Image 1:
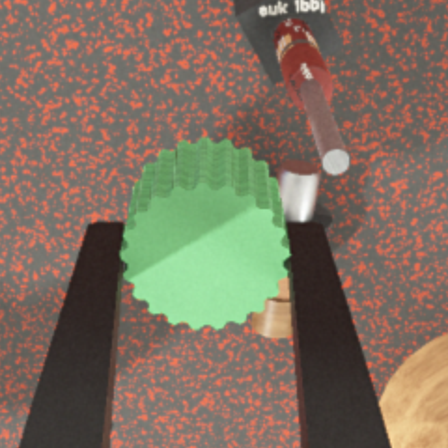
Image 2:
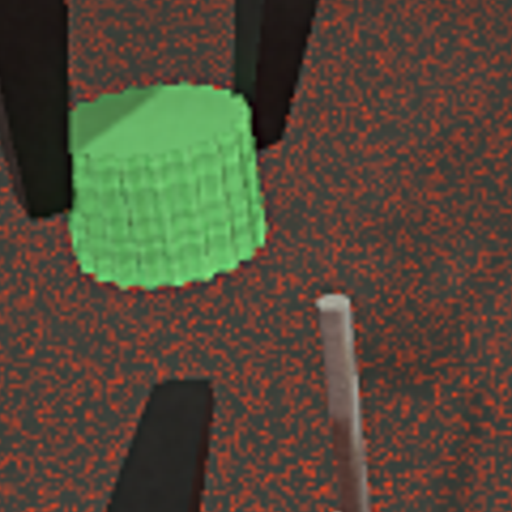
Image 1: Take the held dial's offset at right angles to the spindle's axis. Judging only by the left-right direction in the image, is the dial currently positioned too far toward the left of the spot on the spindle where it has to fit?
Yes
